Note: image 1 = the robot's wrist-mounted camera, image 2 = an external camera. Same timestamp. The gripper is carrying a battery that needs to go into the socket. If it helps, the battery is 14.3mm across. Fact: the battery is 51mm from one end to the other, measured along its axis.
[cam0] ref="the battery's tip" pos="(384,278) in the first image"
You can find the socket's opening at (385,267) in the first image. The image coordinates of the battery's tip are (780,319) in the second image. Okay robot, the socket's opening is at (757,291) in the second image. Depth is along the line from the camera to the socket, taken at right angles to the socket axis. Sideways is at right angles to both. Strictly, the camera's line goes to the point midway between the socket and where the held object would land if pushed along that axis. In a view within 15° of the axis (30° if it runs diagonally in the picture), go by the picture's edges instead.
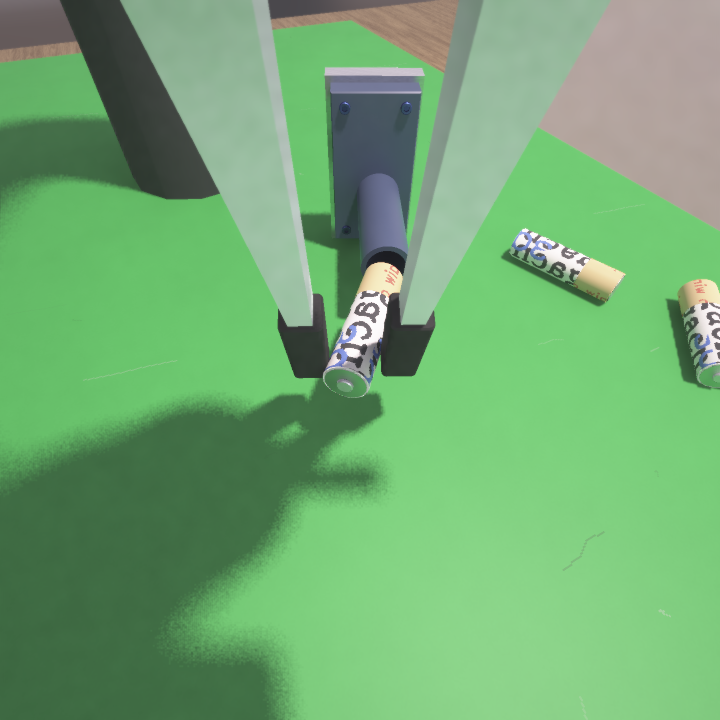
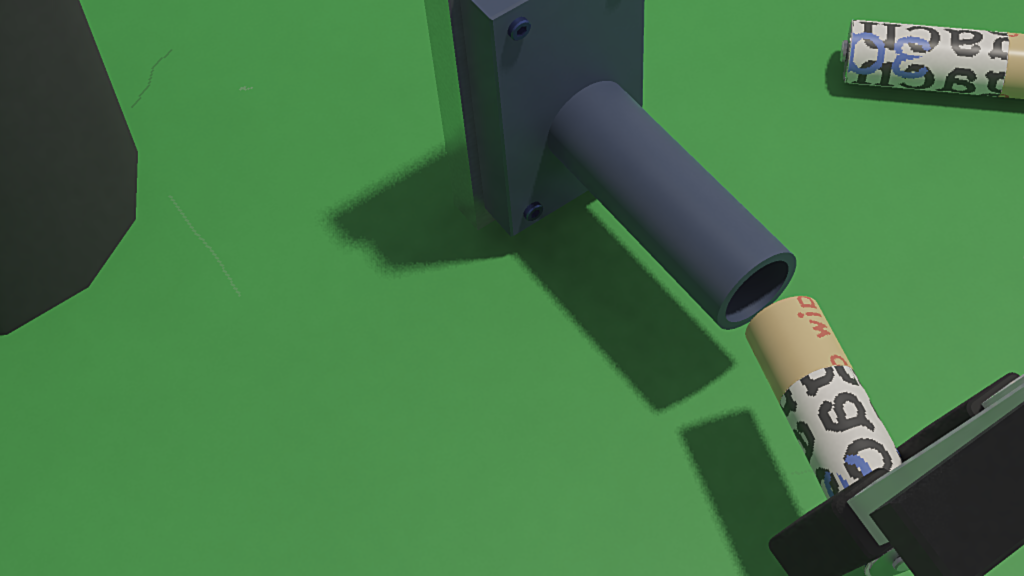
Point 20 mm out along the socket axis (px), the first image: (389,303)
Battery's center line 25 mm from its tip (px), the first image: (366,325)
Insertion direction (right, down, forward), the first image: [-0.03, -0.77, 0.64]
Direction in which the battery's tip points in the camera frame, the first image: [0.26, -0.74, 0.62]
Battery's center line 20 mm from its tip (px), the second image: (827,408)
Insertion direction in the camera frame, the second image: [-0.58, -0.66, 0.48]
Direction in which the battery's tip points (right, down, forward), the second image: [-0.31, -0.77, 0.55]
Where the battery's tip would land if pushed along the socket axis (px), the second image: (752,290)
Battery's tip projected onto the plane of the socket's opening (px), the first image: (382,264)
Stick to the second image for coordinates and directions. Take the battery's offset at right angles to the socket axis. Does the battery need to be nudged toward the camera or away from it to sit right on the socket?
Away from it
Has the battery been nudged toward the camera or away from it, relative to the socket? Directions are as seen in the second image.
Toward it
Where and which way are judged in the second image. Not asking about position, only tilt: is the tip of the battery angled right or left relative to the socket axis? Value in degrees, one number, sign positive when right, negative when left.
15
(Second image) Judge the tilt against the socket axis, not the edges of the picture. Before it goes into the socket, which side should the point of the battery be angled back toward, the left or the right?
It should be angled back toward the left.
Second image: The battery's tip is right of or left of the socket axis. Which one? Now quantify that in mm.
0.5 mm left
